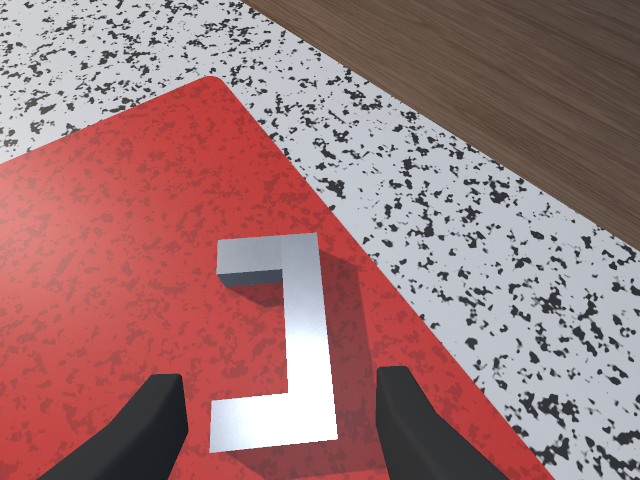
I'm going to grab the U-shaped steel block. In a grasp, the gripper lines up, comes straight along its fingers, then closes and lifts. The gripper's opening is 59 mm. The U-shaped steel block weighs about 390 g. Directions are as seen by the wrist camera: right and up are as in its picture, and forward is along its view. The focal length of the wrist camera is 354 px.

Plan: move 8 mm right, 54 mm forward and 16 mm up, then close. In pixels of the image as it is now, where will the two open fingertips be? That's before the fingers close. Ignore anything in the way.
(248, 314) and (375, 310)

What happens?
It's held firmly, and lifts cleanly.
